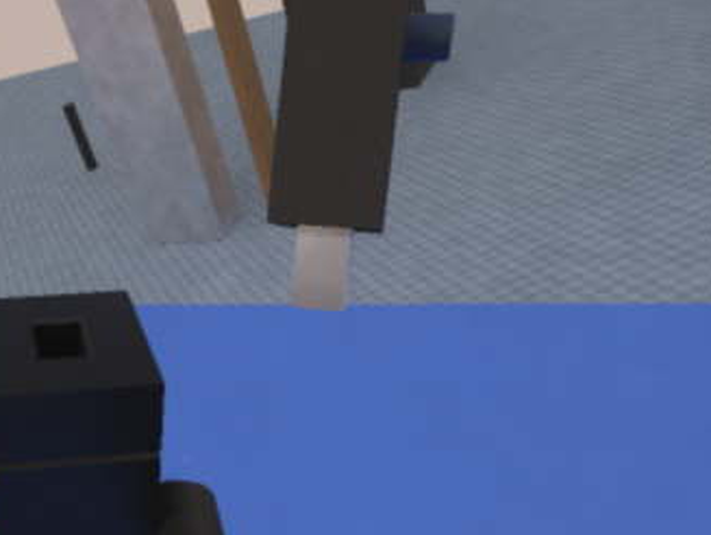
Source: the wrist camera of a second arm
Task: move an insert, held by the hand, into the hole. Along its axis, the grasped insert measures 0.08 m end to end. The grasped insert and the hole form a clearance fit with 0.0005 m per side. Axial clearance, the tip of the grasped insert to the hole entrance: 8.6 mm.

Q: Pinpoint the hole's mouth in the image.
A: [60, 337]
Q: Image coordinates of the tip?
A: [318, 307]
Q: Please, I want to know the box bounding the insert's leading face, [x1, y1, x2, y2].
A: [289, 303, 346, 311]
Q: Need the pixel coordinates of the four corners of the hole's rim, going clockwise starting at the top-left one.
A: [32, 322], [80, 319], [90, 354], [38, 358]
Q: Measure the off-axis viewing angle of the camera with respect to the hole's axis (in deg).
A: 60 degrees
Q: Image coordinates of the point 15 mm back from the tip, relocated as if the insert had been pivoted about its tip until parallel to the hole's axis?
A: [343, 144]
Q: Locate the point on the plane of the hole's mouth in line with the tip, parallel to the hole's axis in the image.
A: [306, 387]
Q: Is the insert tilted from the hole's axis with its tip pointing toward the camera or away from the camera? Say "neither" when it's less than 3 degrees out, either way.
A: toward
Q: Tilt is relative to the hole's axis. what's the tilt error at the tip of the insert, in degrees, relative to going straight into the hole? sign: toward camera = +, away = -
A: +23°
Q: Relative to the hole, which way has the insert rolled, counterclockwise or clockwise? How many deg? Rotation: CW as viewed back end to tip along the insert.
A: clockwise, 29 degrees
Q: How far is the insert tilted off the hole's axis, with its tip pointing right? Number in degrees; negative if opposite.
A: -2
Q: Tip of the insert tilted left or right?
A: Left
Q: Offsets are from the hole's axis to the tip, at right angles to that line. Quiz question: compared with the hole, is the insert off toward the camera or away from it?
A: Toward it
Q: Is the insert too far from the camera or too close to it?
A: Too close to the camera, by 6.5 mm.
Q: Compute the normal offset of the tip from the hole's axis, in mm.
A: 25.7 mm
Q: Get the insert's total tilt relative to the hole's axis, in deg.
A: 23 degrees
